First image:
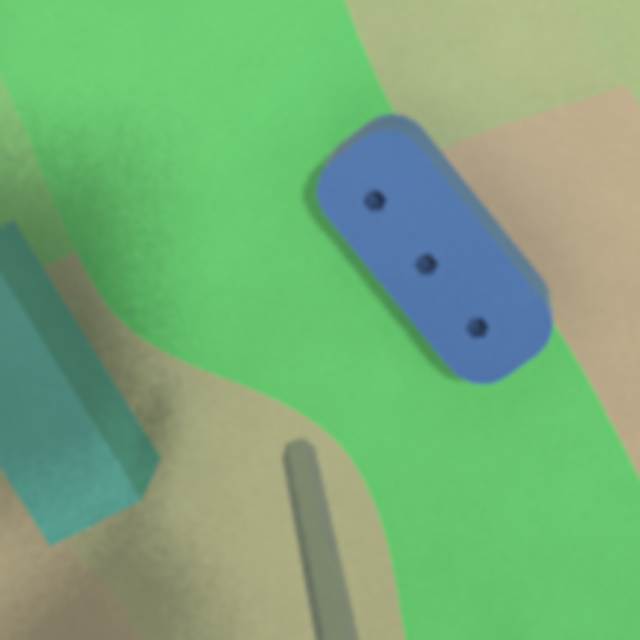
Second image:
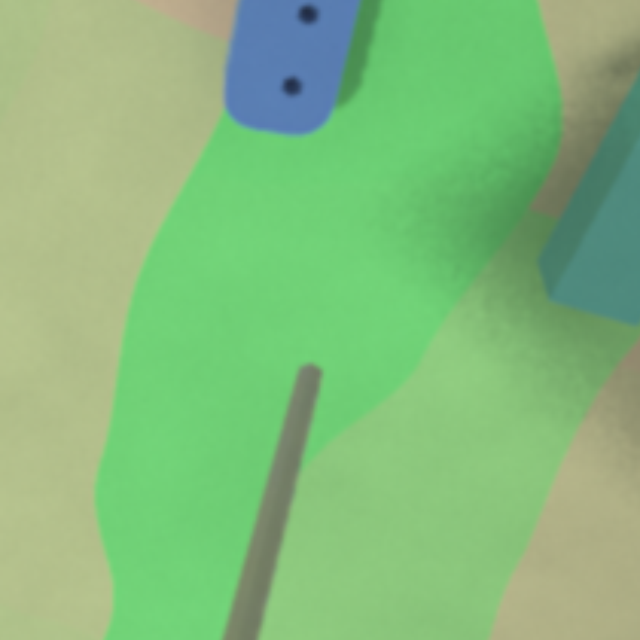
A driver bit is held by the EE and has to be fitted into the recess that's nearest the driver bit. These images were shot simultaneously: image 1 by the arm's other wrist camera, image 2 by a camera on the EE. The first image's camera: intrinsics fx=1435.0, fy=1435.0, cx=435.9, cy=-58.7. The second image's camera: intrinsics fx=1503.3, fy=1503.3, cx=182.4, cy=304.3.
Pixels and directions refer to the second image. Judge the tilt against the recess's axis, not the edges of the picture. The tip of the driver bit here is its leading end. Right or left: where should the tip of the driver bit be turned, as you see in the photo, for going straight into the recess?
left
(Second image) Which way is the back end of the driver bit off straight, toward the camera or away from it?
Toward the camera, by 12°.
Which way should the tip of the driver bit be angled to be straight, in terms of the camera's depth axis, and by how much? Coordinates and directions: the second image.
Toward the camera, 12°
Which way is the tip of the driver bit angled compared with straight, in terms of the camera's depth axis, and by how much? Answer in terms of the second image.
Away from the camera, 12°
